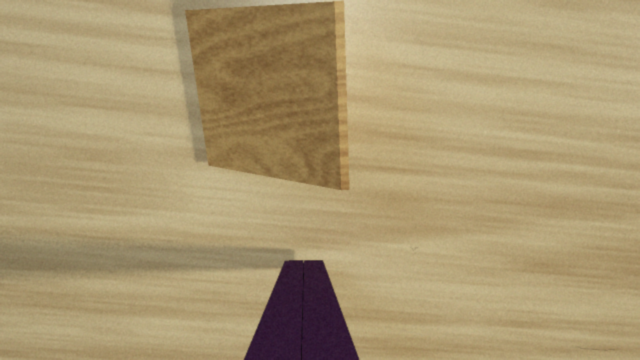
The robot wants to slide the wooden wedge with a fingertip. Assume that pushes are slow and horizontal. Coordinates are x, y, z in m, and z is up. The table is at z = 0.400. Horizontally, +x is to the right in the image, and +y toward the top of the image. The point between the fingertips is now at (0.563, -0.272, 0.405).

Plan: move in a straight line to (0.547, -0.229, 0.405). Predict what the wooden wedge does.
It slides, and turns clockwise by about 15° (seen from above).

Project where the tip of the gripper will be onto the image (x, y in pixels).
(243, 133)

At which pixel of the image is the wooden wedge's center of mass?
(286, 92)

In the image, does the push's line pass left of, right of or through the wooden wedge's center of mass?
Left of it

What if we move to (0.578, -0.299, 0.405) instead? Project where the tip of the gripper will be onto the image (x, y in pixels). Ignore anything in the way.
(348, 334)

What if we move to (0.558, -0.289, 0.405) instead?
(289, 310)
